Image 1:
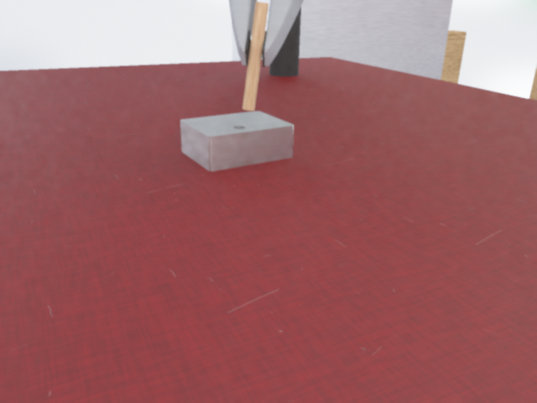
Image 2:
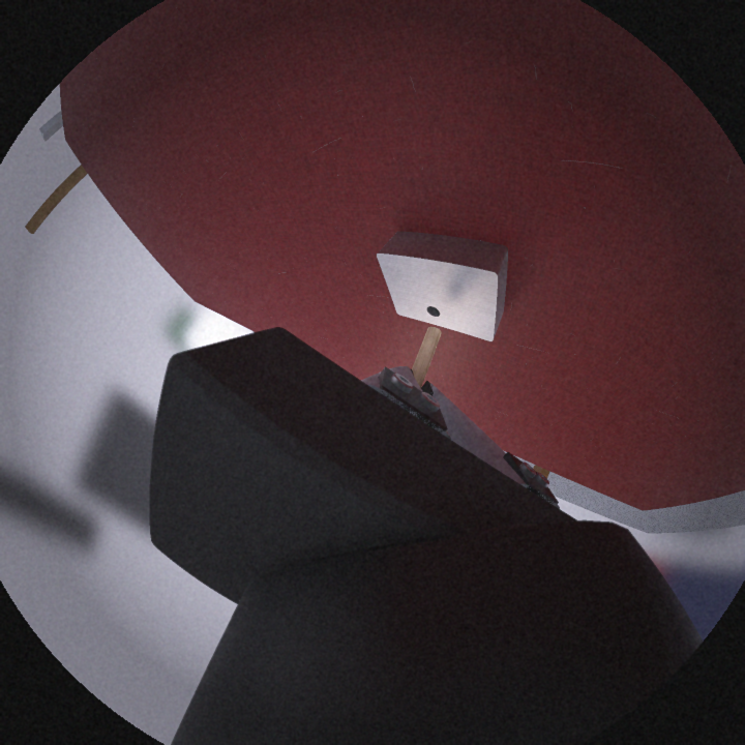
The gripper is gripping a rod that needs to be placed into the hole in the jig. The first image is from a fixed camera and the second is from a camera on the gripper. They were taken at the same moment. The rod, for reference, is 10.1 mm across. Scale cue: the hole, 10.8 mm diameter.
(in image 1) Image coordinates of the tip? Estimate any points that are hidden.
(248, 109)
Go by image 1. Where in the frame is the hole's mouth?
(239, 127)
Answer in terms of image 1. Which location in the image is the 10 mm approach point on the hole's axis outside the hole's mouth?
(239, 115)
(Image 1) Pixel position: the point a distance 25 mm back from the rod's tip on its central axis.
(252, 78)
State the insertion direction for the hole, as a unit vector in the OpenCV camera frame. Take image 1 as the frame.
[-0.02, 0.92, 0.39]
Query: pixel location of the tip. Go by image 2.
(434, 331)
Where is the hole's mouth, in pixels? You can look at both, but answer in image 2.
(433, 311)
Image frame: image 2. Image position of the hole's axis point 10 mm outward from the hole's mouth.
(427, 321)
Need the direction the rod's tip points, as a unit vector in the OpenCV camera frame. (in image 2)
[0.40, -0.86, 0.32]
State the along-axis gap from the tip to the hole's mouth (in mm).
15.2
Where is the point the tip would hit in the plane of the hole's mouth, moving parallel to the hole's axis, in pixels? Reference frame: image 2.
(443, 315)
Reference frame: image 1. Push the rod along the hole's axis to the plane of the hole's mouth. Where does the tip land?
(248, 126)
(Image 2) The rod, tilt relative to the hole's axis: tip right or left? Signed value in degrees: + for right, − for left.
-7.3
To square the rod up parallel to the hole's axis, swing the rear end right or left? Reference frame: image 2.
Left
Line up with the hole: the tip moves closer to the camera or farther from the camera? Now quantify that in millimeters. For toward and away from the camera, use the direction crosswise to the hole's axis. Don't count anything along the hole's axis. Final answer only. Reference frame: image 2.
1.5 mm farther
